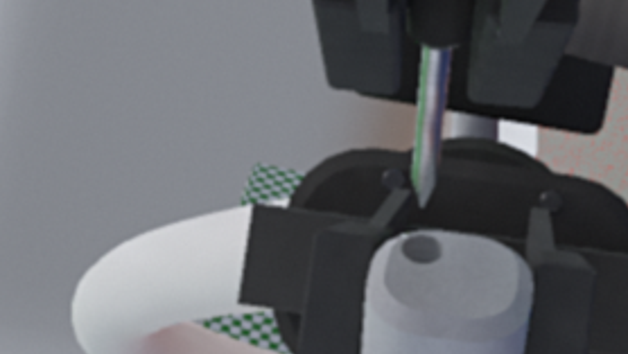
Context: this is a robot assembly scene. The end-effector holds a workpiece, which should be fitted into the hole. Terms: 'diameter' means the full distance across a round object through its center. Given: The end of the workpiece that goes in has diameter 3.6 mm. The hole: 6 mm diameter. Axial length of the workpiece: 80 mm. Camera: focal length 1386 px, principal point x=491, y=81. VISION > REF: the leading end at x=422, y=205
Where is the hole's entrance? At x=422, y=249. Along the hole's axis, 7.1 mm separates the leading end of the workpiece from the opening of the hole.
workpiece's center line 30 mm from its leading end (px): x=439, y=25
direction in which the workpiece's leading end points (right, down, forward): [-0.10, 0.81, 0.58]
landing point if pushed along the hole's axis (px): x=418, y=244
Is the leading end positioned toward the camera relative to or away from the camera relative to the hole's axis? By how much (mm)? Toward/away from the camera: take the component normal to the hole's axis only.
away, 1.0 mm
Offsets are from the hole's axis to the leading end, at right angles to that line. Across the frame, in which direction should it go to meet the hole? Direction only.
right
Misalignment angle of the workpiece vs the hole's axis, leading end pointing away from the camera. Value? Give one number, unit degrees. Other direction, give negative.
0
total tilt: 0°
